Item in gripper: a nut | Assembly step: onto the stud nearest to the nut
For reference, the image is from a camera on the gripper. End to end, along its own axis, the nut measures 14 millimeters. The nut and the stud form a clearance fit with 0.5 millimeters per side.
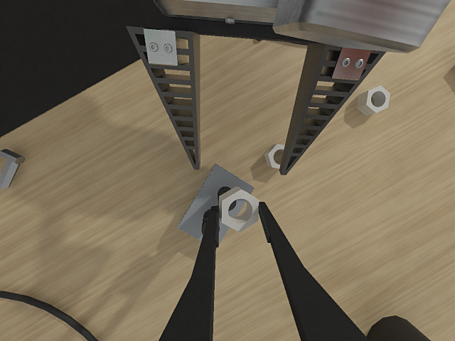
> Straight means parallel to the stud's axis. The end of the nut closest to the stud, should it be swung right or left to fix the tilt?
It should be swung right.
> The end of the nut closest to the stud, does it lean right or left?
It leans left.
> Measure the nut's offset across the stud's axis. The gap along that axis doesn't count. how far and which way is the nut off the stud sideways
5 mm right
